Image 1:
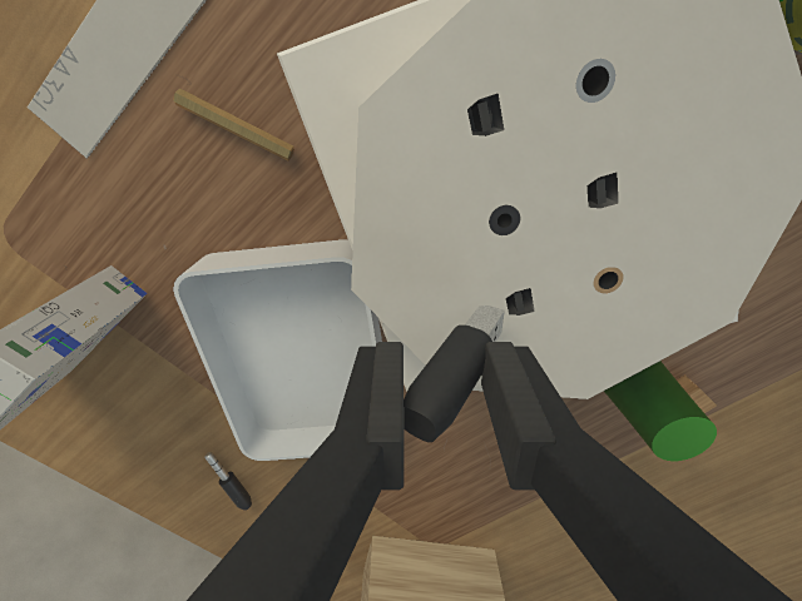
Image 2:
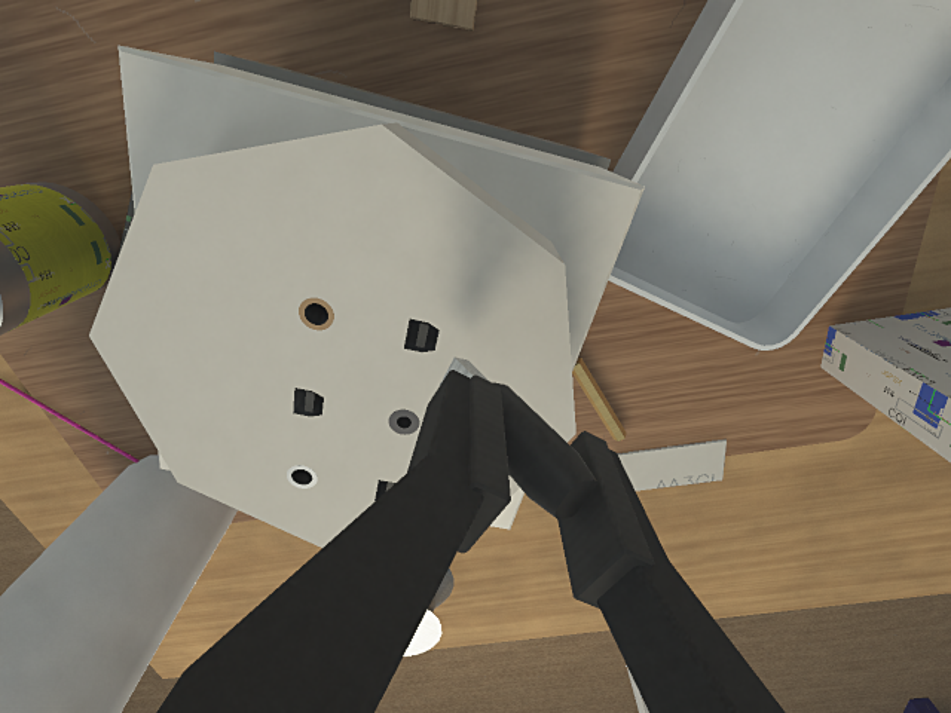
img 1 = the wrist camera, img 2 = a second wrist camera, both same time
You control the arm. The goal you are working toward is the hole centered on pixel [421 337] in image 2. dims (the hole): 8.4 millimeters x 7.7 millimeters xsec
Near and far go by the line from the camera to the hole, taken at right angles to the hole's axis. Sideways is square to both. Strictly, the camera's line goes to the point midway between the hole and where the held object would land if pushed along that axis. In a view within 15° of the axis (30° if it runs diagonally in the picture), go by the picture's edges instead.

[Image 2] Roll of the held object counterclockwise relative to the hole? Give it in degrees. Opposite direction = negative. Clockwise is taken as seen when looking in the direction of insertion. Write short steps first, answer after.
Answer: Across its tip, its midline runs from [449, 387] to [465, 359]
Matched to the hole, that would run from [453, 387] to [461, 358]
So it's rolled about 17° clockwise
Final answer: -17
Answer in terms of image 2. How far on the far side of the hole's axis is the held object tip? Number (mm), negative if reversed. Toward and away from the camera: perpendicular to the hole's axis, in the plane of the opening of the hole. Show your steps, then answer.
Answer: Image 2: tip at [457, 373], hole at [421, 337]
Image 1: tip at [490, 317], hole at [519, 303]
Let g be the gap along the axis, d the offset away from image 2's camera, and s the offset to the right in image 2
s ≈ 9.7 mm
In image 2 it looks 6.3 mm out along the axis: 0.44 g + 0.89 d - 0.09 s = 6.3
In image 1 it looks -0.3 mm out along the axis: 0.54 g - 0.82 d - 0.18 s = -0.3
Solving: g = 8.5 mm, d = 3.8 mm
Final answer: 3.8
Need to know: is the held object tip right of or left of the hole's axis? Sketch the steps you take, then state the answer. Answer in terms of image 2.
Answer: Tip at [457, 373], hole at [421, 337]
Gap along the axis ≈ 8.4 mm
Pushed straight in, it lands at [458, 356]
Its miss has a component of 39.4 px right
Scale that way ≈ 4.05 px/mm
Offset = 39.4 / 4.05 = 9.7 mm
Final answer: right
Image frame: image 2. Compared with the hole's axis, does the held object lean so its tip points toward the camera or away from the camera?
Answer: toward
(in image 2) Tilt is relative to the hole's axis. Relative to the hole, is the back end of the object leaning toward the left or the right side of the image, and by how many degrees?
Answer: Toward the right side, 33 degrees
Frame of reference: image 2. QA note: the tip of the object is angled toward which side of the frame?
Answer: Left
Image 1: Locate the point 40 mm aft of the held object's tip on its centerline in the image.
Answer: [418, 422]
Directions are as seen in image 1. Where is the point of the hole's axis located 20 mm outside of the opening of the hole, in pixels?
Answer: [541, 340]
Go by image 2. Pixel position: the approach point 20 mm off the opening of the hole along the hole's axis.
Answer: [411, 378]
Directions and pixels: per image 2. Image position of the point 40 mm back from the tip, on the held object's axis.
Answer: [573, 496]
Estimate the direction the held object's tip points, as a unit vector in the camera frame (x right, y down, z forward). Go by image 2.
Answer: [-0.54, -0.51, 0.67]
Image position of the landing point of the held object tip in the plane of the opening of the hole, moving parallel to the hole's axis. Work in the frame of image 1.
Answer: [484, 303]
